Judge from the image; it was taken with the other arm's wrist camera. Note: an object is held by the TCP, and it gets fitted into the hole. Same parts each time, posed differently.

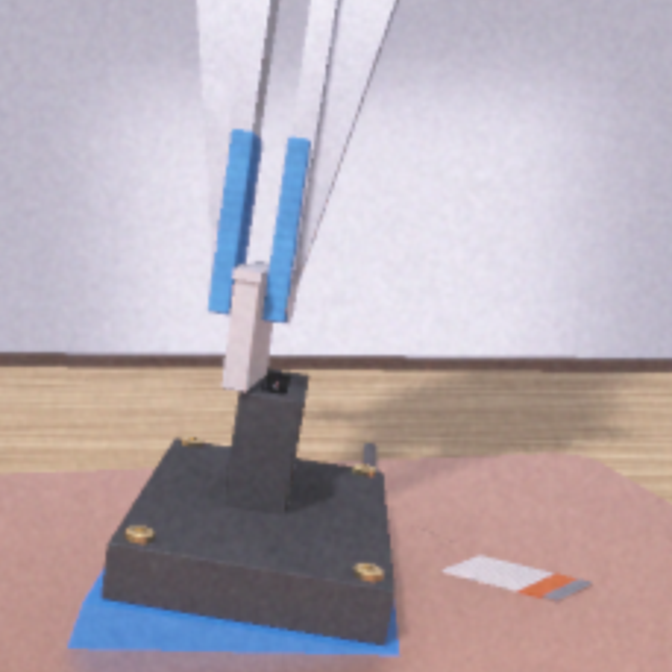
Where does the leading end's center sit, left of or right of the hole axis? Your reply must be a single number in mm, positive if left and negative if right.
+7.1
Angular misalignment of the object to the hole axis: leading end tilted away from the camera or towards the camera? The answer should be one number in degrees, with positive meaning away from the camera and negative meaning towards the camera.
0
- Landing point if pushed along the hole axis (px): (245, 382)

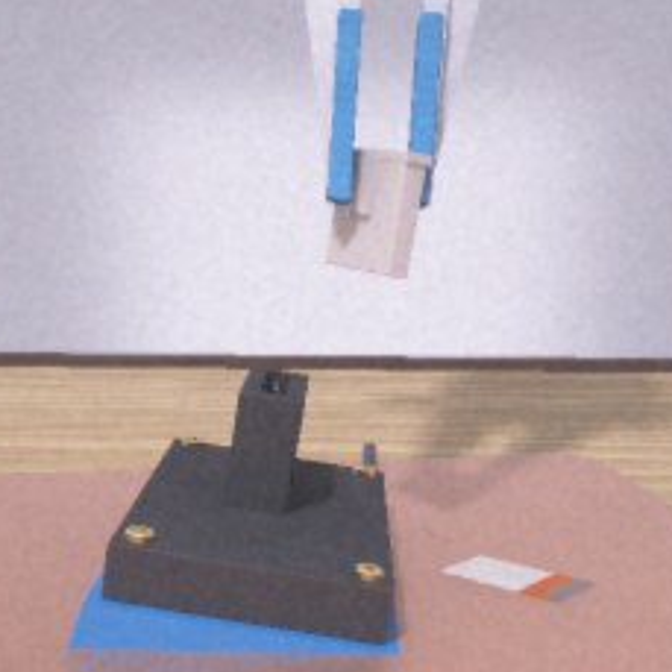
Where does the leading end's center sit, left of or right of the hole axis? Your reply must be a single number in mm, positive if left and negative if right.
-15.6
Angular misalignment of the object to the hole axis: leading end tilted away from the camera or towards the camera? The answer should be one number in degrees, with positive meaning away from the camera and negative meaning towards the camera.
-3
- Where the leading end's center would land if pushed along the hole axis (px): (342, 394)

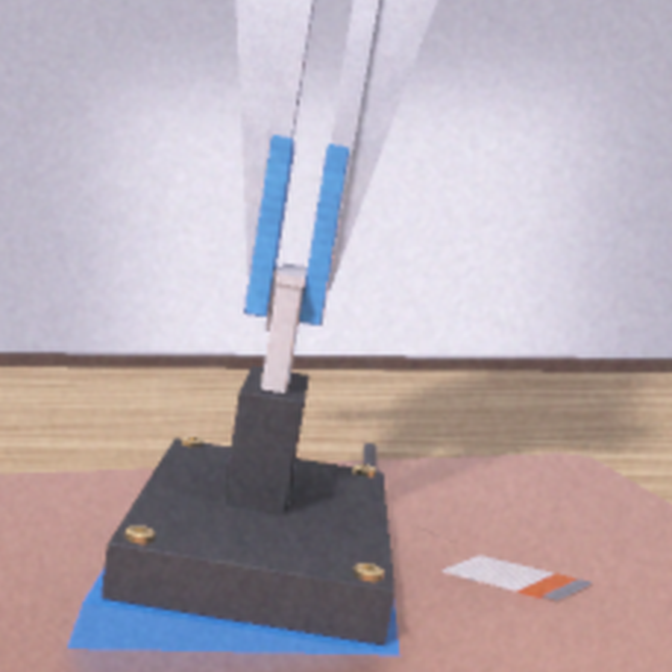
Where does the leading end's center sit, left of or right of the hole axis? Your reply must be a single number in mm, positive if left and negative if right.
0.0
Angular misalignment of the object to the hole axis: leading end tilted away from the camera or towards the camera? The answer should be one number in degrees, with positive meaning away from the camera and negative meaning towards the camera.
0
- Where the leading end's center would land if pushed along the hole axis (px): (276, 382)

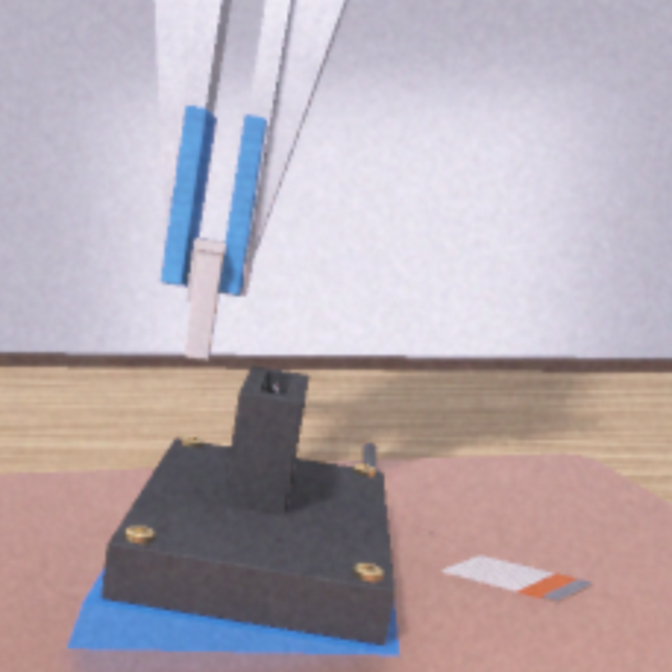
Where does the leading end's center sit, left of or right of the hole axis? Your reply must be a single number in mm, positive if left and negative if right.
+18.9
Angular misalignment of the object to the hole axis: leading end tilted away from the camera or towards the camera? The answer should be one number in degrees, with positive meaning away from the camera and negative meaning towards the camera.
-3
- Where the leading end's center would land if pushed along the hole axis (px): (196, 366)

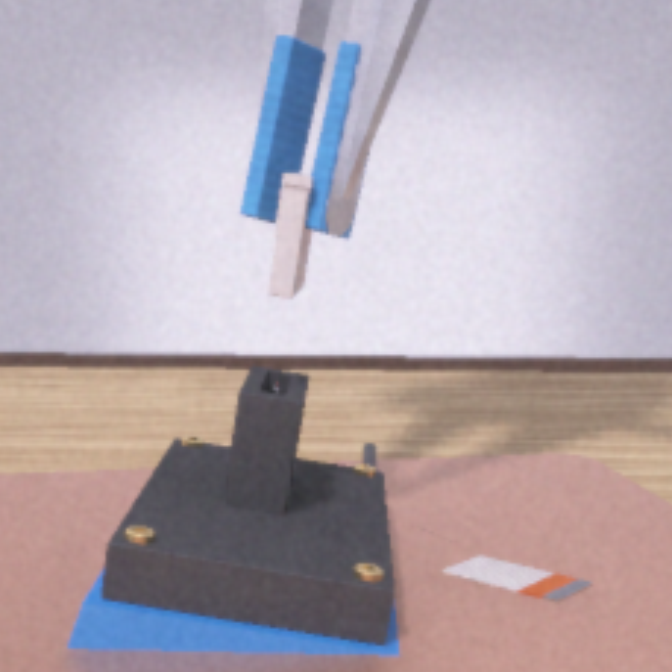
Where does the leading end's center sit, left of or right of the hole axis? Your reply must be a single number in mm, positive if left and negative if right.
+0.9
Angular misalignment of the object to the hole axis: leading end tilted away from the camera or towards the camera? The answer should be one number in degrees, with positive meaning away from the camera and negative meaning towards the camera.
0
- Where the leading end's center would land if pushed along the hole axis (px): (272, 380)

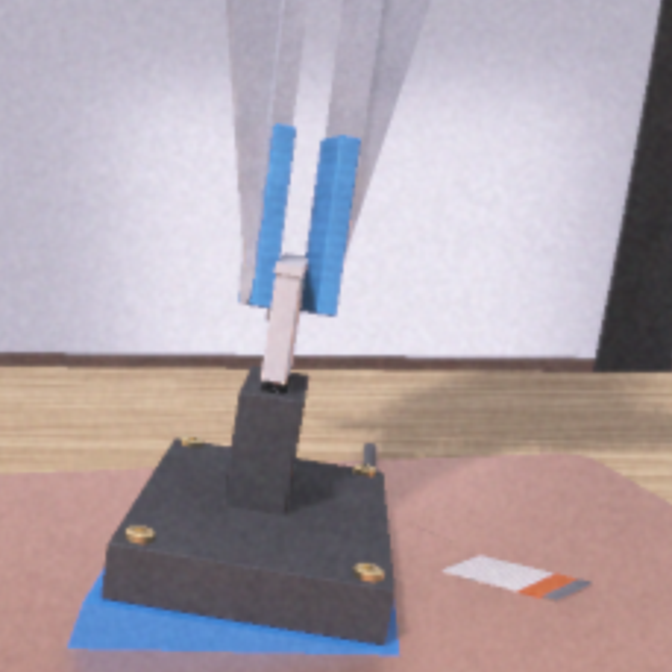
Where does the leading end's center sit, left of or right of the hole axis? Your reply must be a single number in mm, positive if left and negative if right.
+0.2
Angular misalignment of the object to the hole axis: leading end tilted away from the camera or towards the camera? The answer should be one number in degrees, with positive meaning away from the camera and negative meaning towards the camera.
0
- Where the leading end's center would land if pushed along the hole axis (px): (275, 382)

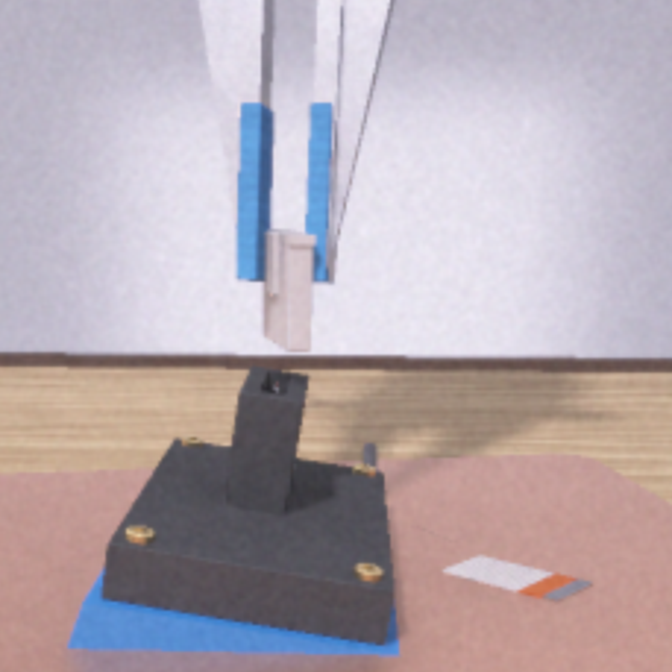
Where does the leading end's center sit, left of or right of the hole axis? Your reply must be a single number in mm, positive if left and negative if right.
-0.8
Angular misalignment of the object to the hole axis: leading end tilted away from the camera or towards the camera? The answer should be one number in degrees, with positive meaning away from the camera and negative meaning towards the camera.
0
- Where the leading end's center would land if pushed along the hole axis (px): (280, 376)

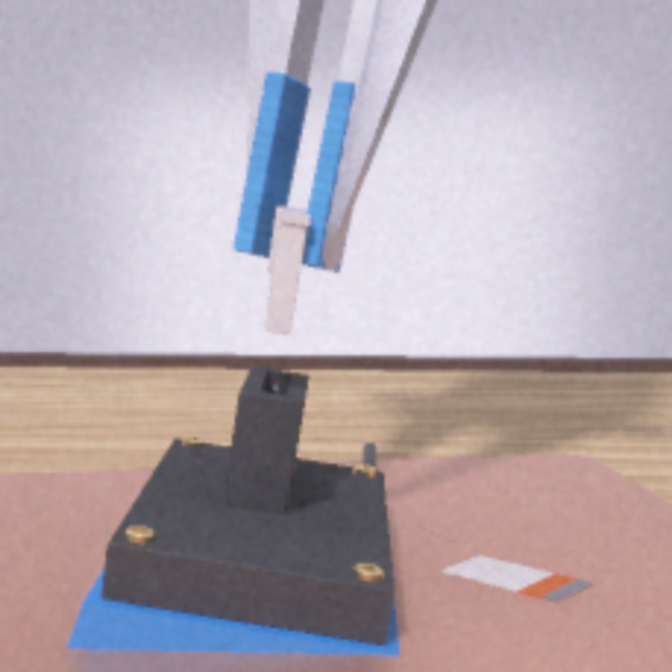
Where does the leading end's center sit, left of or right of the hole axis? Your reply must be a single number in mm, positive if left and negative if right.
+1.7
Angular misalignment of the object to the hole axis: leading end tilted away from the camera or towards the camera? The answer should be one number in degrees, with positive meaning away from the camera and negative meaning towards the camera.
0
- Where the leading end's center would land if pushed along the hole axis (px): (269, 380)
